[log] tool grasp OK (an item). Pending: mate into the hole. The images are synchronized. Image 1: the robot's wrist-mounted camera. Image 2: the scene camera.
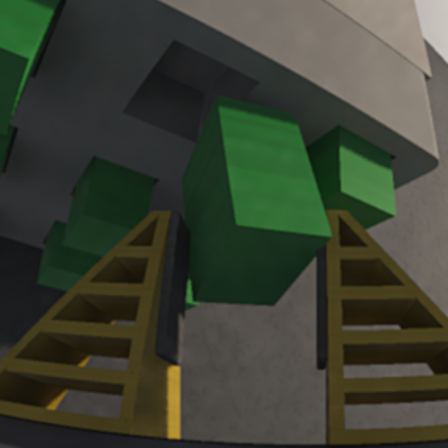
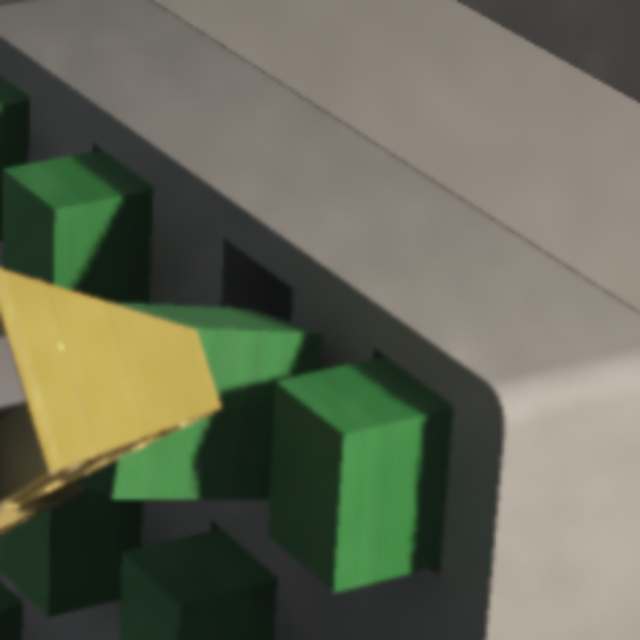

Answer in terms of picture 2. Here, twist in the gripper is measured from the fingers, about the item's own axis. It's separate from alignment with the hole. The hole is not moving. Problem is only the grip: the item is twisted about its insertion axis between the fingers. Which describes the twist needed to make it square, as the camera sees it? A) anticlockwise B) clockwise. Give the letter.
A
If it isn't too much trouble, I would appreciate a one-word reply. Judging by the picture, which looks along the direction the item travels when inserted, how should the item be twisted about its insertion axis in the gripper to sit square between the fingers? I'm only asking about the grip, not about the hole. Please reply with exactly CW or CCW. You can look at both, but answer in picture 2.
CCW
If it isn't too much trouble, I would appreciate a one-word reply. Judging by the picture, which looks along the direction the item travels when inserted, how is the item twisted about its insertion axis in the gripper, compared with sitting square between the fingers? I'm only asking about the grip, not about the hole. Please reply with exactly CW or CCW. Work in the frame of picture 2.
CW
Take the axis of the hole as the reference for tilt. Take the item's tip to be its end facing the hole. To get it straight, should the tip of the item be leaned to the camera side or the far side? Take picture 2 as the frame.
Lean it 11.4° to the camera side.
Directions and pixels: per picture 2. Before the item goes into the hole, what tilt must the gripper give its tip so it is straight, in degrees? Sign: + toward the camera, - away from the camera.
+11.4°
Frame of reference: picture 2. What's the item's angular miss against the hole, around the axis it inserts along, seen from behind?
10.9 degrees counterclockwise
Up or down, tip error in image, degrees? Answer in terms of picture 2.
Down 11.5°
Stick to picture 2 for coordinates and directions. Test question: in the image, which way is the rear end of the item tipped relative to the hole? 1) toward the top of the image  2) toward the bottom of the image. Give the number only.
1
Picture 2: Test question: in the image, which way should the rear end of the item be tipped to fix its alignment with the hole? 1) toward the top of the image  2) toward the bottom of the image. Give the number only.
2
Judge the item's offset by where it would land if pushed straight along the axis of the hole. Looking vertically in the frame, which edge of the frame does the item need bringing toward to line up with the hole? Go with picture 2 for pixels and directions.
The top edge
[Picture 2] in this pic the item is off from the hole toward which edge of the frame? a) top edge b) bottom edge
b
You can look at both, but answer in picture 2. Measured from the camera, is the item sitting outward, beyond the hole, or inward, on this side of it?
Inward
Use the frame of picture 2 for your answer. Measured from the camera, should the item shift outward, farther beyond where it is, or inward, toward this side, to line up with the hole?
Outward
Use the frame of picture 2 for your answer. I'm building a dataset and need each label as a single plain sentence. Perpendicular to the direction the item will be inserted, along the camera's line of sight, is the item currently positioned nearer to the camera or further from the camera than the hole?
It is positioned nearer to the camera.
